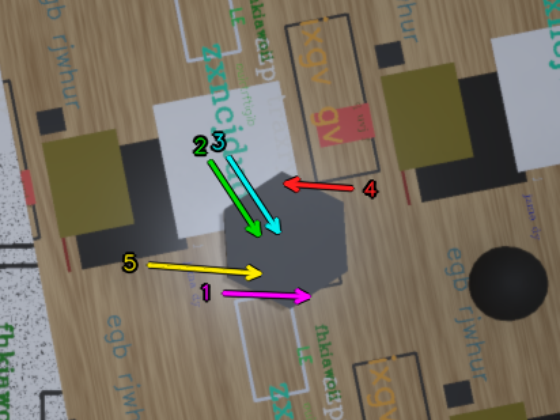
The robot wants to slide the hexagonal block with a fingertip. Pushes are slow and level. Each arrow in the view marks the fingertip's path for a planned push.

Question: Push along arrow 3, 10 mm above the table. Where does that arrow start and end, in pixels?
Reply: From (228, 157) to (278, 231)

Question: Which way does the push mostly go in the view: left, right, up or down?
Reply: down

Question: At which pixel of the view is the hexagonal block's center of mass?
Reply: (283, 241)

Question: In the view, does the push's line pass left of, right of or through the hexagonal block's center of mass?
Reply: Through it

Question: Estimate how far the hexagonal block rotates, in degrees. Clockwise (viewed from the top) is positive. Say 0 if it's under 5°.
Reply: 0
